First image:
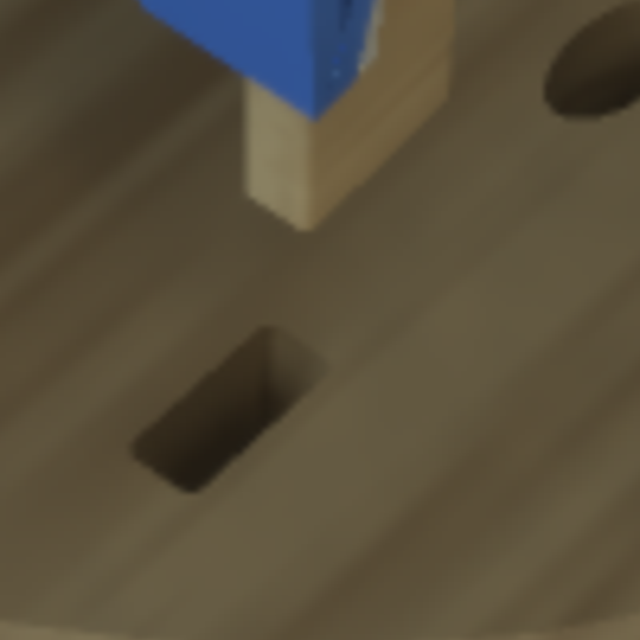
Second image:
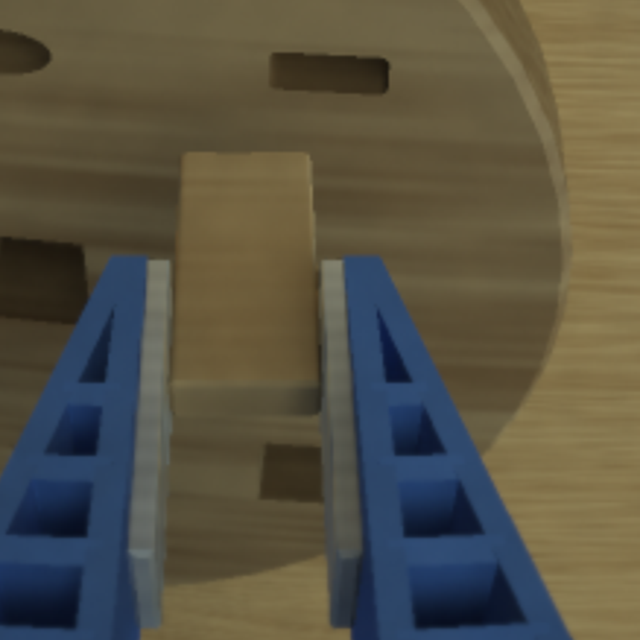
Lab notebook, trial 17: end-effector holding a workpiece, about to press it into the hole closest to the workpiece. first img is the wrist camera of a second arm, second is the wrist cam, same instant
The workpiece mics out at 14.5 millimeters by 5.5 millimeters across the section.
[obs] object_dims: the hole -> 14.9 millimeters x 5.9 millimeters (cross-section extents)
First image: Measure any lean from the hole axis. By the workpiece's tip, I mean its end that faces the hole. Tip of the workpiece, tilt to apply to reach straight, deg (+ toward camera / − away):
5°
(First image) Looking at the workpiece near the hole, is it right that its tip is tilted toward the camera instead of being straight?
No
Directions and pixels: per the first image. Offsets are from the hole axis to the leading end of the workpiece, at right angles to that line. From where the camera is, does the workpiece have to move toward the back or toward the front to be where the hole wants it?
front
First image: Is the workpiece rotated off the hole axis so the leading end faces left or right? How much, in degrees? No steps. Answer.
right, 4 degrees
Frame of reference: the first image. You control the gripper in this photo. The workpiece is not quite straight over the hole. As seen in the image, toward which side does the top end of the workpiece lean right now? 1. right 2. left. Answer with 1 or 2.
2
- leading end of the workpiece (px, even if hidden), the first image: (348, 144)
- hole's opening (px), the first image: (231, 407)
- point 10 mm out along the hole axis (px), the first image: (240, 310)
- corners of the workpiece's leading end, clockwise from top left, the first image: (250, 193), (388, 59), (445, 95), (306, 231)
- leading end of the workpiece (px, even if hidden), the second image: (245, 168)
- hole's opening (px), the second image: (328, 73)
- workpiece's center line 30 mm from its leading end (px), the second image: (245, 373)
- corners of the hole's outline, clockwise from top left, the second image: (268, 51), (390, 58), (387, 95), (268, 88)
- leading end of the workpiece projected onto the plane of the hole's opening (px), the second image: (260, 63)
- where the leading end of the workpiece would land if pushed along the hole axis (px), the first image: (323, 342)
